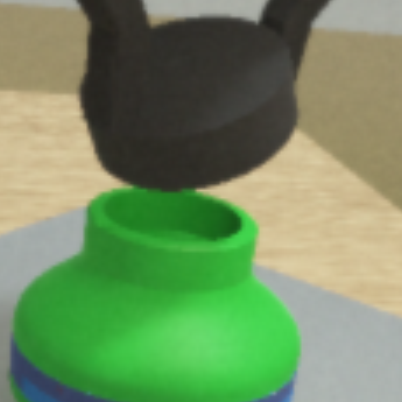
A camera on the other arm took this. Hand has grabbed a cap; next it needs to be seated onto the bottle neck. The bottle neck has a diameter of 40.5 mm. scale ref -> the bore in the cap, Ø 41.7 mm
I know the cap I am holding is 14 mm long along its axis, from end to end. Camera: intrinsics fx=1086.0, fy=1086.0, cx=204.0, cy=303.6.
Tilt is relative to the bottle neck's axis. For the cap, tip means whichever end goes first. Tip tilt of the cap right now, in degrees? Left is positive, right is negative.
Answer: -17°

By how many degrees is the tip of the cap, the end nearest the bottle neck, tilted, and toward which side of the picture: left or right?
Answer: 17° to the right

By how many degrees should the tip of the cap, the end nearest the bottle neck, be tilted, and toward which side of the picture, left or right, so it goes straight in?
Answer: 17° to the left

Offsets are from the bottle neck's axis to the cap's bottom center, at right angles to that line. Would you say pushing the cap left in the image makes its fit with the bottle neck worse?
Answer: No

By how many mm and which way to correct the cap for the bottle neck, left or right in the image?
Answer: 2 mm left

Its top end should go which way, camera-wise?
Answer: Away from the camera.

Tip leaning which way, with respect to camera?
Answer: Away from the camera.

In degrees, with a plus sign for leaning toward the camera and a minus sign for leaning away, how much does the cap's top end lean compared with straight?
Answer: +21°
